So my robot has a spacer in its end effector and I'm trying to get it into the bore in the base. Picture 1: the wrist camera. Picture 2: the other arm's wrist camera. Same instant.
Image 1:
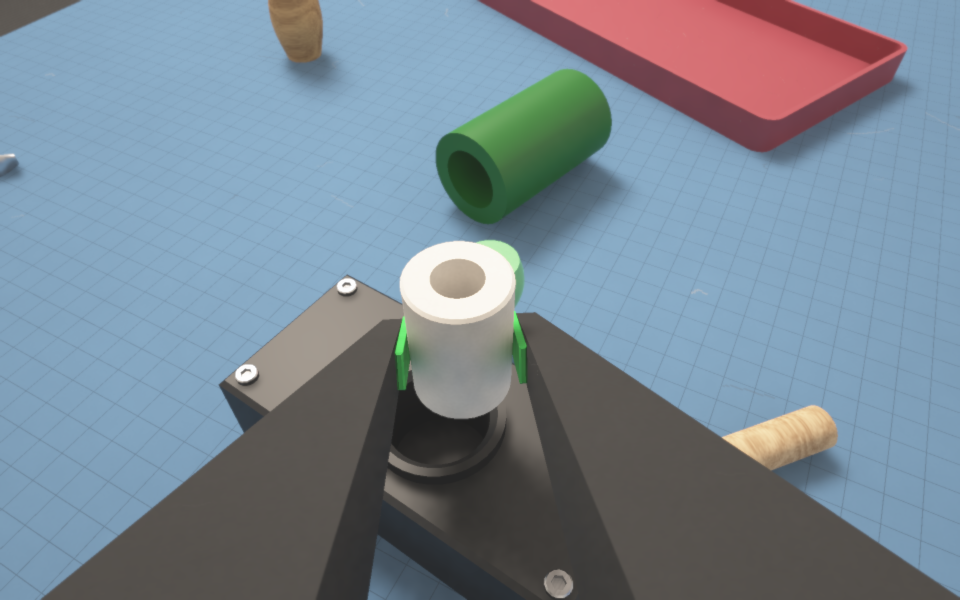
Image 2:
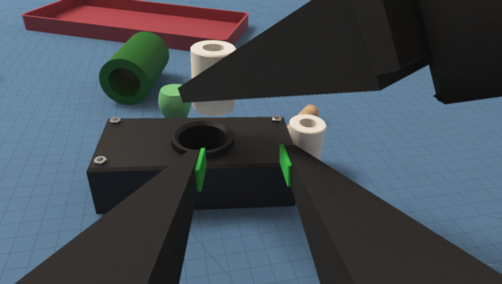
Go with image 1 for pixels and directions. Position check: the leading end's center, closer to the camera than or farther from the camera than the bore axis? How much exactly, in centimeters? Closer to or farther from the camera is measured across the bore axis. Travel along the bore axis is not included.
0.17 cm closer
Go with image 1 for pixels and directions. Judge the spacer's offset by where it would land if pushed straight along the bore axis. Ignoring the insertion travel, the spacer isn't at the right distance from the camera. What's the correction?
Move it farther from the camera.
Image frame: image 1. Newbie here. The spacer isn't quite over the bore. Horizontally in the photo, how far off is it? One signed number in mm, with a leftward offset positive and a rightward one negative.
-6.3 mm
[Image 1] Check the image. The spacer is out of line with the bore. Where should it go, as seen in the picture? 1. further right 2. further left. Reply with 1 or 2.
2
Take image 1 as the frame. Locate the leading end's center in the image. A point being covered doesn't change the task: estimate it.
[462, 377]
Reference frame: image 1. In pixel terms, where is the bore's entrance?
[437, 412]
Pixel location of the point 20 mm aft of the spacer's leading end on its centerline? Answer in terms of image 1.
[459, 316]
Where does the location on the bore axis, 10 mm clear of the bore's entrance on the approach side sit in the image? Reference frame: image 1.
[434, 388]
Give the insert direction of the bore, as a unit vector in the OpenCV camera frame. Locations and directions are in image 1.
[0.01, 0.68, 0.73]
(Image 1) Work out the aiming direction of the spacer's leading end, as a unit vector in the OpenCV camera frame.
[0.01, 0.68, 0.73]
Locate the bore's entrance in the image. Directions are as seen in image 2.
[202, 134]
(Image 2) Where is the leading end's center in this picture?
[213, 105]
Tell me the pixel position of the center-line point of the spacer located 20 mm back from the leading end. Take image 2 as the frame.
[213, 68]
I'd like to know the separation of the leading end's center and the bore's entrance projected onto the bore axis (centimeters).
1.58
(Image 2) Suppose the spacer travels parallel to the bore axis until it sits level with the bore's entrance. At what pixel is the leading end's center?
[213, 131]
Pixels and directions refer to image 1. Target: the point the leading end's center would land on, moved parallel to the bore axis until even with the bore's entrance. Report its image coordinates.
[464, 416]
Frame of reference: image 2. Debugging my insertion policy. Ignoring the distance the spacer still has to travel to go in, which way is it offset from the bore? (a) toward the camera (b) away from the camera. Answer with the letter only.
b
